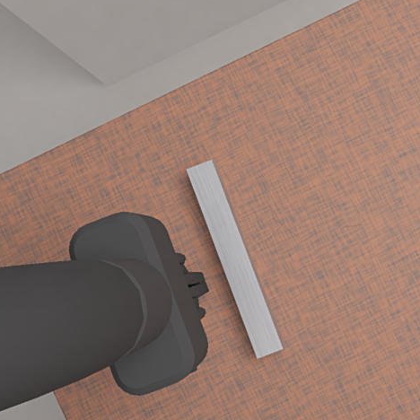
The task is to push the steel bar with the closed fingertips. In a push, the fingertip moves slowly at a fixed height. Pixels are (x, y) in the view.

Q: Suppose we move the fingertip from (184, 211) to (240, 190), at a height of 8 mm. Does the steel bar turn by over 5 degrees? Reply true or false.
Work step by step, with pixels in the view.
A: In the view, it goes mostly right.
The center of mass is at (236, 258).
The push's line passes above the center of mass.
Pushing right, above the center of mass, turns it clockwise.
Answer: true
